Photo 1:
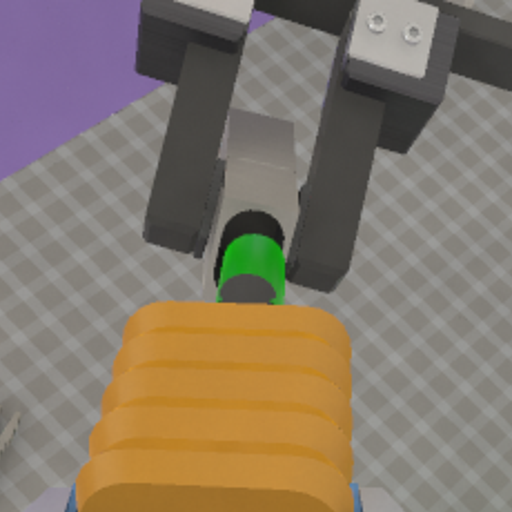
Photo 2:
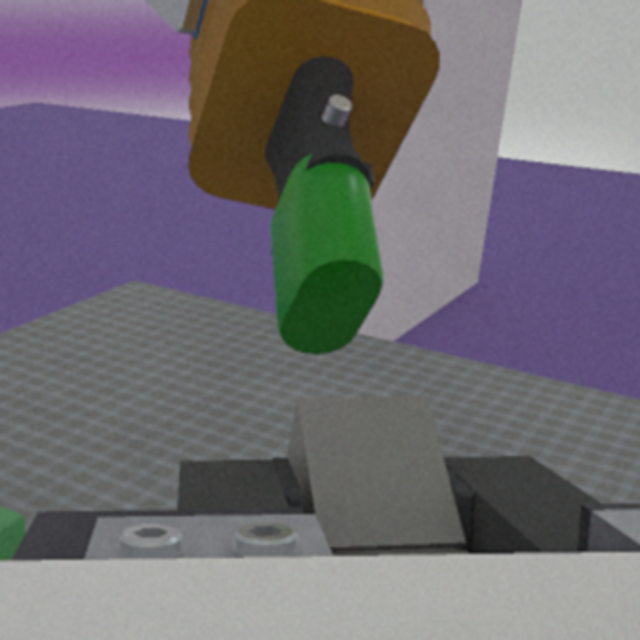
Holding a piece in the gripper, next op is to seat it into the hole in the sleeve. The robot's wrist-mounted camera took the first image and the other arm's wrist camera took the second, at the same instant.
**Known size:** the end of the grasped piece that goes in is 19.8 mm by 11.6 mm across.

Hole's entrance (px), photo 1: x=248, y=257
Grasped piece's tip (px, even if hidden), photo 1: x=254, y=280
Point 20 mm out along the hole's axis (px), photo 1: x=247, y=306
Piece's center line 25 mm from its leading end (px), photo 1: x=245, y=350
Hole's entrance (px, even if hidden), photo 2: x=345, y=454
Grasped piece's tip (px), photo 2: x=329, y=310
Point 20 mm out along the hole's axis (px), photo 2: x=324, y=340
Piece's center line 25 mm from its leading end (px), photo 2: x=316, y=192
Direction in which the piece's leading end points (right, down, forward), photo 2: [0.00, 0.82, -0.58]
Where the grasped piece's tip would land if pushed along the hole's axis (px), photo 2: x=353, y=428
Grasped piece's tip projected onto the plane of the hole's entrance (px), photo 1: x=255, y=232

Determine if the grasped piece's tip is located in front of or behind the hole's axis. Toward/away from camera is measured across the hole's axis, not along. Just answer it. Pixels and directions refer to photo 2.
In front

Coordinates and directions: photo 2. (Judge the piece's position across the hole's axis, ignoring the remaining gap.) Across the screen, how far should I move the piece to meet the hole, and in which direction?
1.5 mm to the left

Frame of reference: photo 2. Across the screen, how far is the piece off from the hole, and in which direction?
1.5 mm to the right

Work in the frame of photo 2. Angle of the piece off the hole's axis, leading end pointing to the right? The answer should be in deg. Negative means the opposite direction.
-3

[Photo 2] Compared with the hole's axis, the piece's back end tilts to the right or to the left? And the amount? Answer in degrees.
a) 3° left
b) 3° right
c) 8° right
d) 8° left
b

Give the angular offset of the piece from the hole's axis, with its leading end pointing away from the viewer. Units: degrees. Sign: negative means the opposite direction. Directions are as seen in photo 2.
-1

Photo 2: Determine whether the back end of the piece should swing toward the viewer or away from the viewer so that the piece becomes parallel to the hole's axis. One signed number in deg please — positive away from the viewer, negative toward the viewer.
-1

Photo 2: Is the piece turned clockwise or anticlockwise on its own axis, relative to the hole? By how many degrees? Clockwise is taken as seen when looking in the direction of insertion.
13° anticlockwise

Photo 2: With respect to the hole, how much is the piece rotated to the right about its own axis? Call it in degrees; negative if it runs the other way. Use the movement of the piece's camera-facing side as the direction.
+13
